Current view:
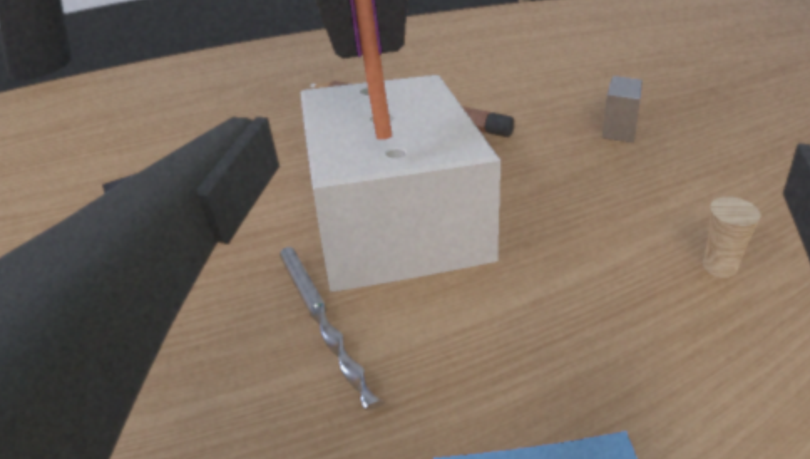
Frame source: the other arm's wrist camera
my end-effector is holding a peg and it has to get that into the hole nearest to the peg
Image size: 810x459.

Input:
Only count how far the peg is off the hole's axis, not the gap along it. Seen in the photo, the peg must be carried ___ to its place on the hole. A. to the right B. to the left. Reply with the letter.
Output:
A
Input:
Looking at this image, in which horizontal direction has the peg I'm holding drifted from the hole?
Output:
To the left.
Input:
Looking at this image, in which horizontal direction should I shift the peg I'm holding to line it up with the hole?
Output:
To the right.
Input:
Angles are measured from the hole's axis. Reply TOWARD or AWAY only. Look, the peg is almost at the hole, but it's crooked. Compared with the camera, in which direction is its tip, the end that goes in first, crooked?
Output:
TOWARD
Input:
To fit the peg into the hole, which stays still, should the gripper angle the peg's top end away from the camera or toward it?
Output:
Angle the top end 6 degrees toward the camera.
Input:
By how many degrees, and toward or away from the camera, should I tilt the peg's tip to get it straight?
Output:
6 degrees, away from the camera.
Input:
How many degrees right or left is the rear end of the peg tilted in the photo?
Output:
6° left.
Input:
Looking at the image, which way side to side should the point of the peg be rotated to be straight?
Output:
Left
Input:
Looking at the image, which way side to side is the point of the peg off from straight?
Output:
Right
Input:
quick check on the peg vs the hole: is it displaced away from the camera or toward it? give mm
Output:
toward the camera, 6.8 mm
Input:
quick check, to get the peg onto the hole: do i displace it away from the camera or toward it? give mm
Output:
away from the camera, 6.8 mm
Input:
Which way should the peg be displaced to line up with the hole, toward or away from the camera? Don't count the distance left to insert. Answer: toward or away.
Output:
away
